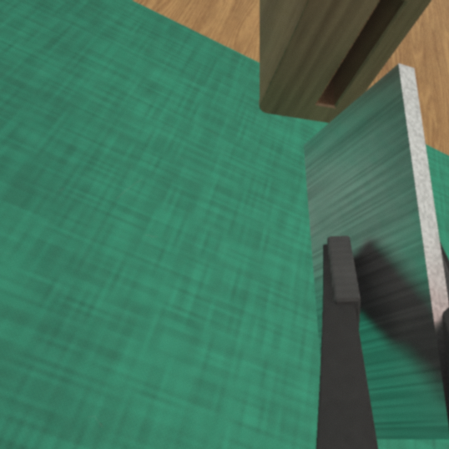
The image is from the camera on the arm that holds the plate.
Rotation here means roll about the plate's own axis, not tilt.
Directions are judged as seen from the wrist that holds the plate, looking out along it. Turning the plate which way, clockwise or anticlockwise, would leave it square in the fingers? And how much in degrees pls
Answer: 30.7 degrees anticlockwise

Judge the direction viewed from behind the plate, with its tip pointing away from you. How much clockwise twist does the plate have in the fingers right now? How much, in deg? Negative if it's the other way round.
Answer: 30.7

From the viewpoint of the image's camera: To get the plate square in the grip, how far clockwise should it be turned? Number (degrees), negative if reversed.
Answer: -30.7

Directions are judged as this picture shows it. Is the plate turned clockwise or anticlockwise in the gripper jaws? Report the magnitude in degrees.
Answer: 30.7 degrees clockwise
